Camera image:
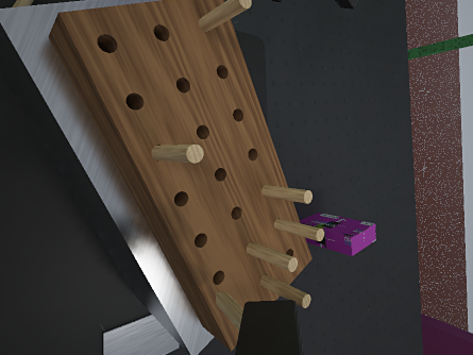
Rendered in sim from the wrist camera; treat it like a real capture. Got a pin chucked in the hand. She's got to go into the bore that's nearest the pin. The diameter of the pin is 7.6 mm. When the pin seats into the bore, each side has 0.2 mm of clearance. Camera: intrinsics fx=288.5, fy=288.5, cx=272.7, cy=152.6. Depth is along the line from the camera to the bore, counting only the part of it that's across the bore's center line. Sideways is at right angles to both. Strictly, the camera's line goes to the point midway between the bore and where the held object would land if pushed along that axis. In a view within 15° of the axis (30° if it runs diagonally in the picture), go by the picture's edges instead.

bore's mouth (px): [218, 277]
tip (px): [218, 294]
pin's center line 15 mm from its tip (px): [232, 309]
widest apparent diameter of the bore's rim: 15 px
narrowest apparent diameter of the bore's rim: 11 px
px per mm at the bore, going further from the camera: 1.3
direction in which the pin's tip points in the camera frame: [-0.59, -0.08, 0.81]
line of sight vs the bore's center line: 39°
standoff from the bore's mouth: 11 mm
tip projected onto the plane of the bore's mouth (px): [208, 287]
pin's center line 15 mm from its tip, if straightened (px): [235, 305]
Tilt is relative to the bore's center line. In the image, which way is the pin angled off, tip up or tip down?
Tip up
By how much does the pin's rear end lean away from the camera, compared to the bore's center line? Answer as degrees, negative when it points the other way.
-3
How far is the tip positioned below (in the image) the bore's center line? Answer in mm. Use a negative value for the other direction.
7
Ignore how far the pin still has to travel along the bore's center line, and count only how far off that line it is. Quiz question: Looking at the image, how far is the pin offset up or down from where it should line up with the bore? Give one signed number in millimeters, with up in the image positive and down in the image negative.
-7 mm
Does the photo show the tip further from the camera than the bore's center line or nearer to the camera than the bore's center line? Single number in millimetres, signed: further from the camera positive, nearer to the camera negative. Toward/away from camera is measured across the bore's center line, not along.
-3
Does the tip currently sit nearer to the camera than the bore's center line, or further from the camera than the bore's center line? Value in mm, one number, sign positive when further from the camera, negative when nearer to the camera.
-3
